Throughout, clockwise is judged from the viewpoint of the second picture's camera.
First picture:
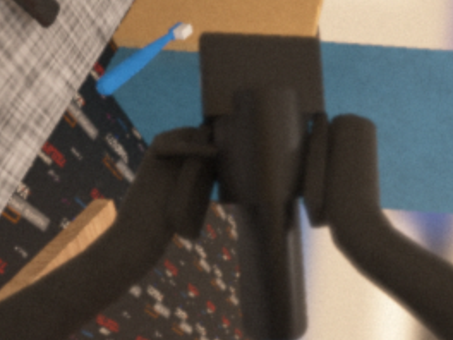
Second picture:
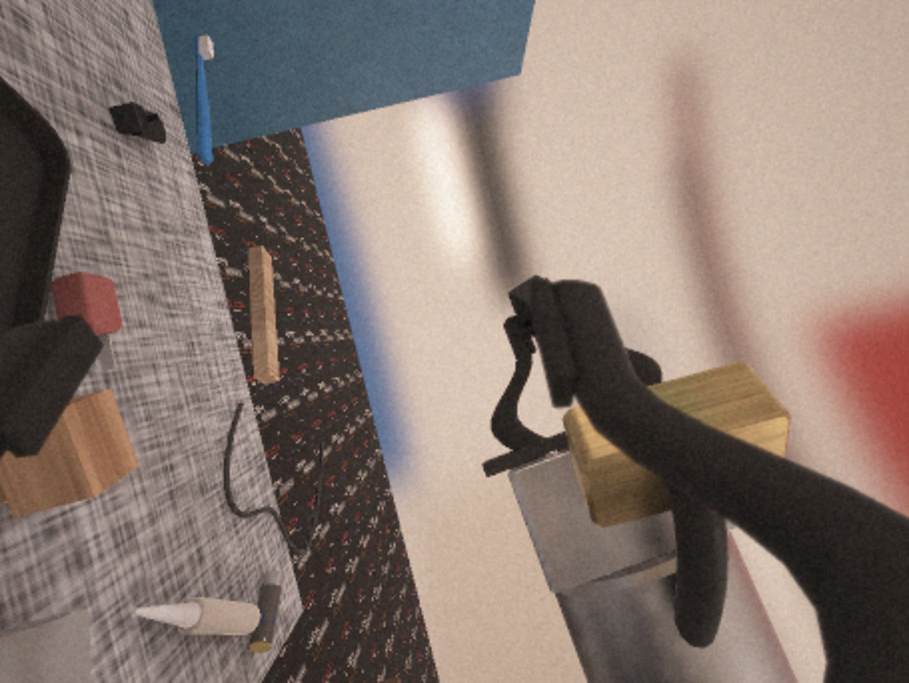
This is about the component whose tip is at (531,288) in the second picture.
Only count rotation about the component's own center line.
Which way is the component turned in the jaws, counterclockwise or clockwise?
Counterclockwise
